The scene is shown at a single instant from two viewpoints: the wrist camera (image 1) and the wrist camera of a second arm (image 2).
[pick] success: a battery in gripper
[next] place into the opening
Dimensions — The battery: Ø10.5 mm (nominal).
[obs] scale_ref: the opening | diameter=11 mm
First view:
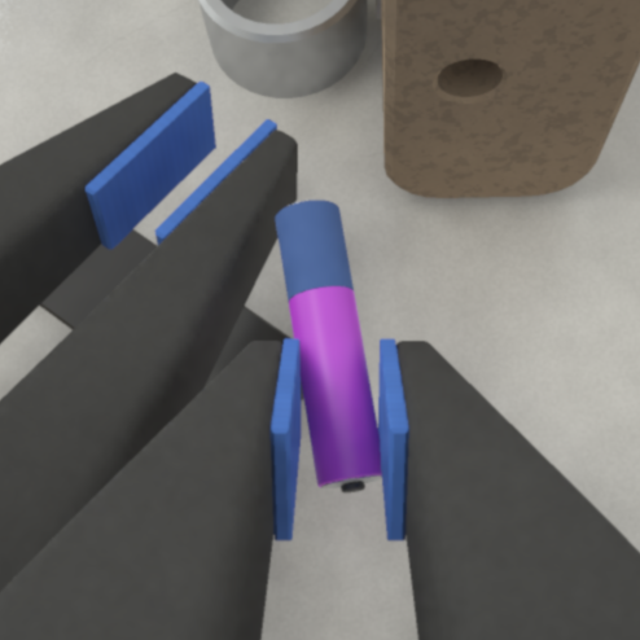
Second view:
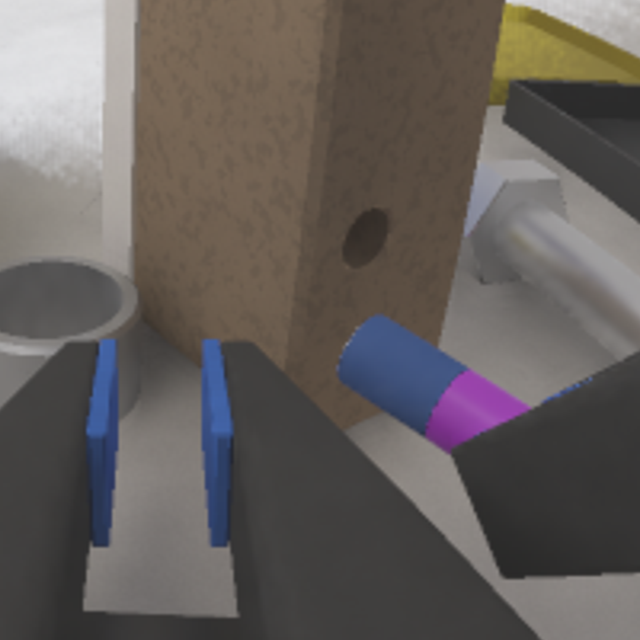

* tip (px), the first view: (307, 212)
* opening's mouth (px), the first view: (469, 82)
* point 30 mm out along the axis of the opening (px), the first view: (477, 243)
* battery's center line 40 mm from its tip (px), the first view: (347, 456)
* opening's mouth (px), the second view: (369, 240)
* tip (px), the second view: (360, 348)
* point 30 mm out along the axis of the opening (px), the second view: (509, 324)
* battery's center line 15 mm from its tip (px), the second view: (453, 407)
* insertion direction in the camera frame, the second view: [-0.57, -0.50, 0.66]
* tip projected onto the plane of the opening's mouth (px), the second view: (243, 268)
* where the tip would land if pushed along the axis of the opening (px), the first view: (308, 78)

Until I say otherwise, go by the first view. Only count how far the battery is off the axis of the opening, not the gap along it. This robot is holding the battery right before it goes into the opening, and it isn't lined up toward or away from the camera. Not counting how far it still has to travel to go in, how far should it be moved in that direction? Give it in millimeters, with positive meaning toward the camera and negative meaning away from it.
-2.8 mm

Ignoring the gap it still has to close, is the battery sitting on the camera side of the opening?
Yes

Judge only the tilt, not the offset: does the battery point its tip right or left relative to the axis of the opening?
left

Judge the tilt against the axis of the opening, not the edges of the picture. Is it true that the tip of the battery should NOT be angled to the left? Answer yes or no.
yes

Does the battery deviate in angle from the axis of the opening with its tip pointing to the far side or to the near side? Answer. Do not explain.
near side

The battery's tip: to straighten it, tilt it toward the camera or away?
Away, by 5°.

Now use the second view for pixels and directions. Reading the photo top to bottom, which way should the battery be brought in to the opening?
Toward the top

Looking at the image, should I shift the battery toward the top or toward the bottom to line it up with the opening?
Shift it toward the top of the image.

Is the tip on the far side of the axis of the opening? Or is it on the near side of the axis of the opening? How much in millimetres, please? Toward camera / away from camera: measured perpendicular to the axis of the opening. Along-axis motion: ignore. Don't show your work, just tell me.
near side, 23.4 mm

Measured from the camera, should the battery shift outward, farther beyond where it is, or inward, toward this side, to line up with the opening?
Outward
